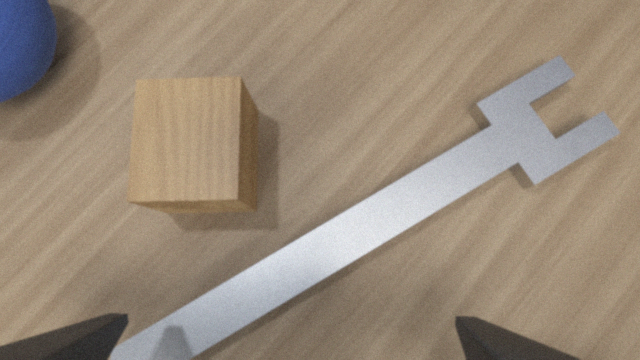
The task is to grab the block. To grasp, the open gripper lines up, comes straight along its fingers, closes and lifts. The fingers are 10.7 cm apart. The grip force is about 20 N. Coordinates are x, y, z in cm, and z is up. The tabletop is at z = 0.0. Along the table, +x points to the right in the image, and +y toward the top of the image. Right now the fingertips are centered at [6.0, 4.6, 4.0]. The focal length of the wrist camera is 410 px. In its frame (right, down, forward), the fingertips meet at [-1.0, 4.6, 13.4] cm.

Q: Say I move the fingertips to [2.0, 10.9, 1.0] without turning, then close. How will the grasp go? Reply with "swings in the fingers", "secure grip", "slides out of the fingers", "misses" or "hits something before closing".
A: secure grip

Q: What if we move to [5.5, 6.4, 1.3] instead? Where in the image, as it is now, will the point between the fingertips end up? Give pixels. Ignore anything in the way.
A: [284, 261]
